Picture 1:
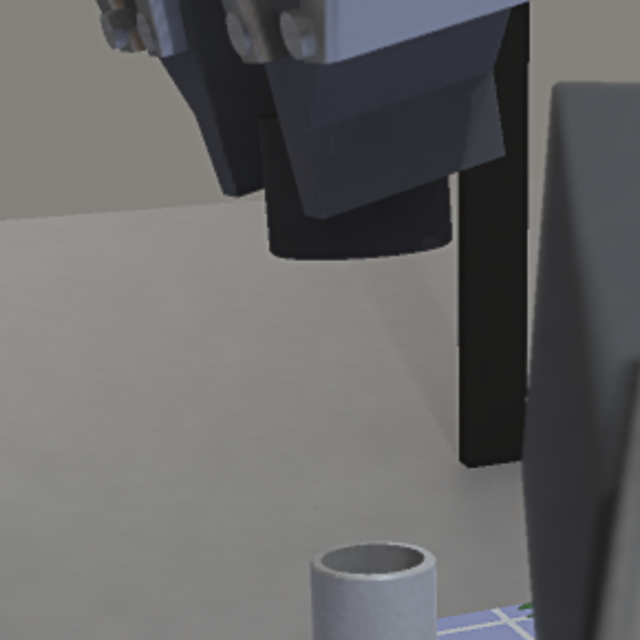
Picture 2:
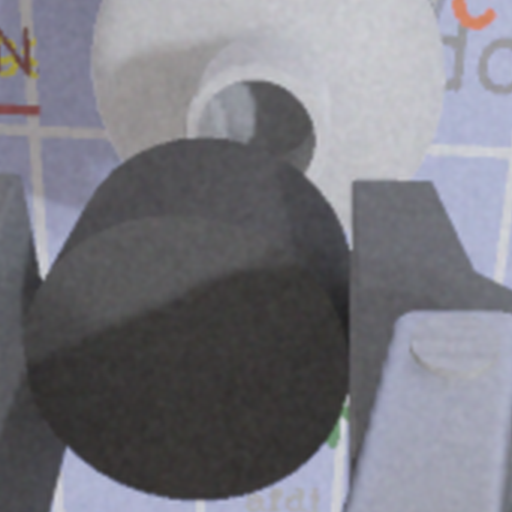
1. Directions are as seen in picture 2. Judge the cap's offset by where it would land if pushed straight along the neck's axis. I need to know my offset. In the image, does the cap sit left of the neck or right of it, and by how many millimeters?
Left of it, 1 mm
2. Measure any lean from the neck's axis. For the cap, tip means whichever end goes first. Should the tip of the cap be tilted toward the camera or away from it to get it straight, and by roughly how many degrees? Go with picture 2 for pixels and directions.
Away from the camera, 3°
